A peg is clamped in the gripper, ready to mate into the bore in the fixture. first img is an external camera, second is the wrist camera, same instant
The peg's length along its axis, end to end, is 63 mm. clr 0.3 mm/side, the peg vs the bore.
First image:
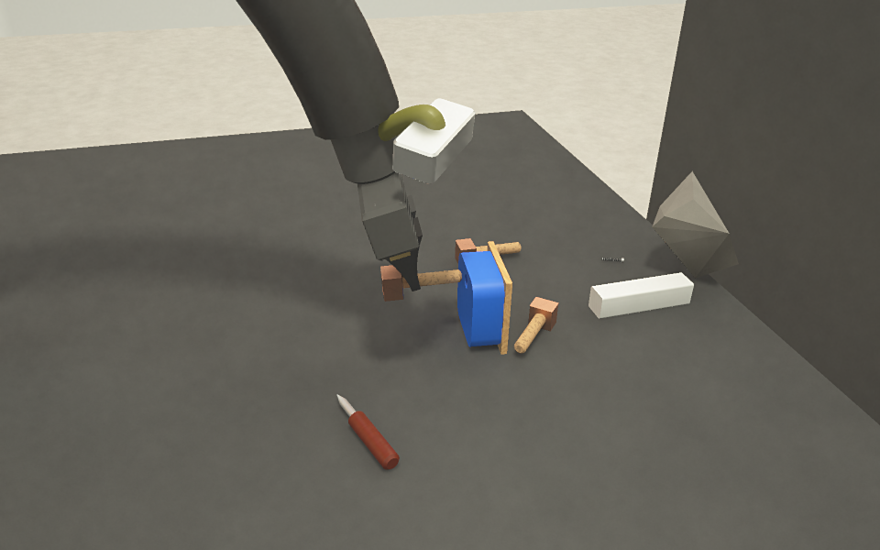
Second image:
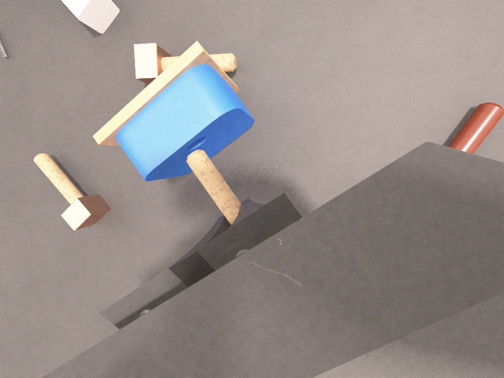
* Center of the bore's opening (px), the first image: [466, 281]
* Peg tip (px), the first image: [461, 275]
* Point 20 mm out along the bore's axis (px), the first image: [441, 283]
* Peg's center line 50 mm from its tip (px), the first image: [399, 282]
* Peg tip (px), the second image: [193, 153]
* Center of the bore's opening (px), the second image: [197, 143]
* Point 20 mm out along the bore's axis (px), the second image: [219, 176]
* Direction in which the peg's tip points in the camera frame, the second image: [-0.56, -0.82, -0.08]
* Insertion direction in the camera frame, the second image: [-0.57, -0.82, -0.03]
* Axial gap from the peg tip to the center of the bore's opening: 3.5 mm
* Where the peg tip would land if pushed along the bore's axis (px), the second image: [189, 147]
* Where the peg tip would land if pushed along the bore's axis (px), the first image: [465, 275]

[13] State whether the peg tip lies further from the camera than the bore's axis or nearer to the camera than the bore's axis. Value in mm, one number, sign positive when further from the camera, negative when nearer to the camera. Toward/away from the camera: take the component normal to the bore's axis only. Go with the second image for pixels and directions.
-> -2.2

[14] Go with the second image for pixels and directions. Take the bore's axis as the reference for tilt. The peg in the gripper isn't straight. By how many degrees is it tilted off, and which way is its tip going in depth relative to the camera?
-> 3.0°, tip toward the camera
